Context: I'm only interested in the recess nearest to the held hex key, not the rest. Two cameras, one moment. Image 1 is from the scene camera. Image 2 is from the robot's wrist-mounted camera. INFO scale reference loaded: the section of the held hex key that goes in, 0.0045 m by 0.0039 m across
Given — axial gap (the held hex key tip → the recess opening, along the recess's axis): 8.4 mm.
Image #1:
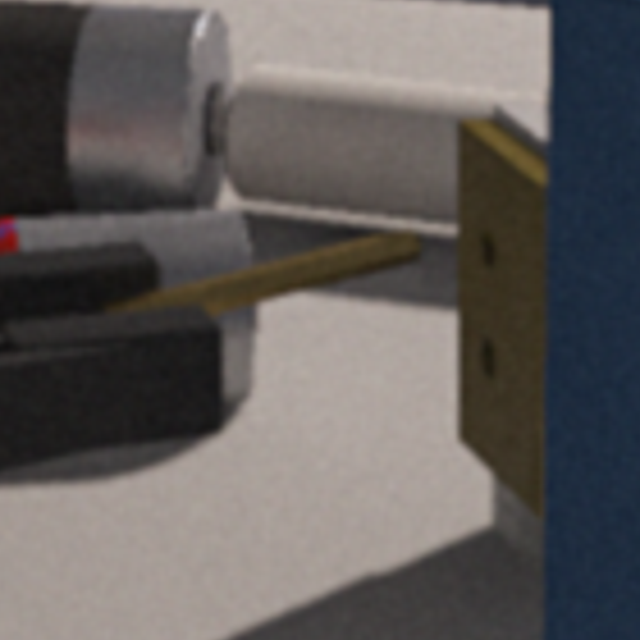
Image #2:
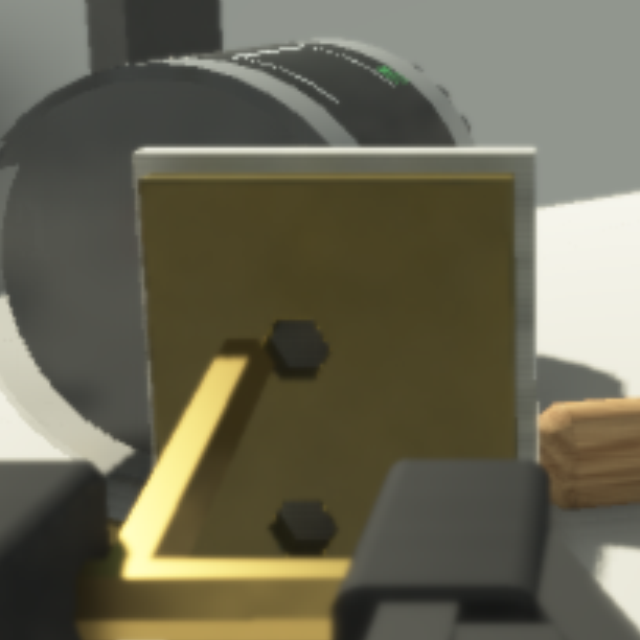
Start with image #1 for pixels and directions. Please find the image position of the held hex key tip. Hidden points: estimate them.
(416, 243)

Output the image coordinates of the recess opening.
(488, 247)

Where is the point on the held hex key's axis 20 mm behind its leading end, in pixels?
(260, 284)

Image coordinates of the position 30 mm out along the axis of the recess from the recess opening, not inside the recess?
(251, 275)

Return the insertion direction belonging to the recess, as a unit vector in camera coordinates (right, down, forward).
[0.92, -0.11, 0.39]

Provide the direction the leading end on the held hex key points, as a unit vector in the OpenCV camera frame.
[0.91, -0.24, 0.34]

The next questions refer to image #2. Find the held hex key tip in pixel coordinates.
(244, 362)

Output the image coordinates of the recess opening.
(295, 349)

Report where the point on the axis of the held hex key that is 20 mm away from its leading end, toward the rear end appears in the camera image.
(191, 469)

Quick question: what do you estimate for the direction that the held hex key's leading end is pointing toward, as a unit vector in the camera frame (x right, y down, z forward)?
[0.00, -0.41, 0.91]

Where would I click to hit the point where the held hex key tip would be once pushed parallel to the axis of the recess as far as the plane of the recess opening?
(263, 341)

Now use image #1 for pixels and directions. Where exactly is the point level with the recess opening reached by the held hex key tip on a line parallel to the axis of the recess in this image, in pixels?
(481, 236)

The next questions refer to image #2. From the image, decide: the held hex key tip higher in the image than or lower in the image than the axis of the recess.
Higher

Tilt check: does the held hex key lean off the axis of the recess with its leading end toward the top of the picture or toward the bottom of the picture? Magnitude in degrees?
8° up

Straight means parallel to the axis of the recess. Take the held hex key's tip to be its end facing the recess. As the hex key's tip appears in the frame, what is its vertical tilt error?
Tip tilted up

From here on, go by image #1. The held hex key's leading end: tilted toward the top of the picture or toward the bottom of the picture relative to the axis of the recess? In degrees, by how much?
8° up

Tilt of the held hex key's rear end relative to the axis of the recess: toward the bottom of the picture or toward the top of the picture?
Down
